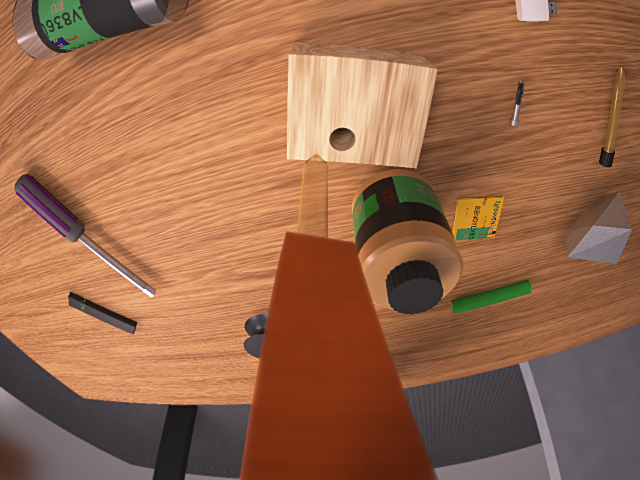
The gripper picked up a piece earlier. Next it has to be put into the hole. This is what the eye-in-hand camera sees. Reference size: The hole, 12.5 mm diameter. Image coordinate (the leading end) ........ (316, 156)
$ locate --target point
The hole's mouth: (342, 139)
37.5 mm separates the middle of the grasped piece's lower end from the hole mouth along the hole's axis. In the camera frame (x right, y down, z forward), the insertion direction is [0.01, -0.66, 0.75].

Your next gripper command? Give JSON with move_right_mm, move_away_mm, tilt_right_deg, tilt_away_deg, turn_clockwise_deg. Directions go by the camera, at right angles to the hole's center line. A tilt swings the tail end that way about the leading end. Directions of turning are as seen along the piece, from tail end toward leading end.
{"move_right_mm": 10.9, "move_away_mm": 10.8, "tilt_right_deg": 0, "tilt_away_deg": -3, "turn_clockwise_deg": 0}
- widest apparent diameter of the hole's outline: 26 px
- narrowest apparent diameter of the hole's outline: 24 px
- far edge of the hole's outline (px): (342, 151)
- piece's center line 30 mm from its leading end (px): (313, 208)
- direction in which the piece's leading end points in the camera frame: [0.02, -0.70, 0.72]
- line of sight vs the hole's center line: 25 deg
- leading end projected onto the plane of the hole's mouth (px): (318, 119)
